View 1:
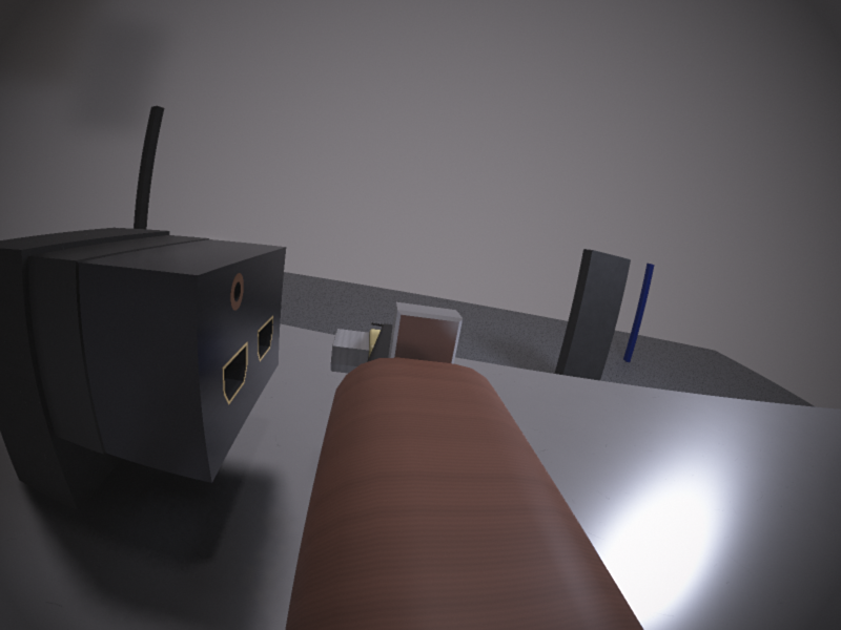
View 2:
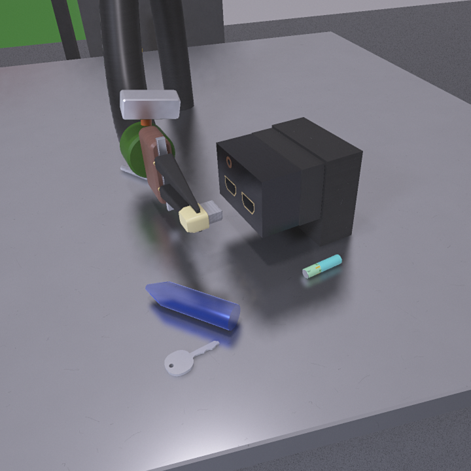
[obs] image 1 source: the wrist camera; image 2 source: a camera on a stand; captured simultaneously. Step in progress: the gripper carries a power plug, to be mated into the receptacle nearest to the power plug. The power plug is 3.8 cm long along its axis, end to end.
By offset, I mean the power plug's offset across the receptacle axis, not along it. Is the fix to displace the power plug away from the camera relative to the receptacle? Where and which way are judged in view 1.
Yes
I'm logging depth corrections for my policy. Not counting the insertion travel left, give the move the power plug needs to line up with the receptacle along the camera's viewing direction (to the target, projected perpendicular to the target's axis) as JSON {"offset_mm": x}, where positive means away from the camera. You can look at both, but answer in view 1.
{"offset_mm": 3.9}
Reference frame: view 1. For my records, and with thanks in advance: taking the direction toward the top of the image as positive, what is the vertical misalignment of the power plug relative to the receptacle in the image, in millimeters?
-1.2 mm
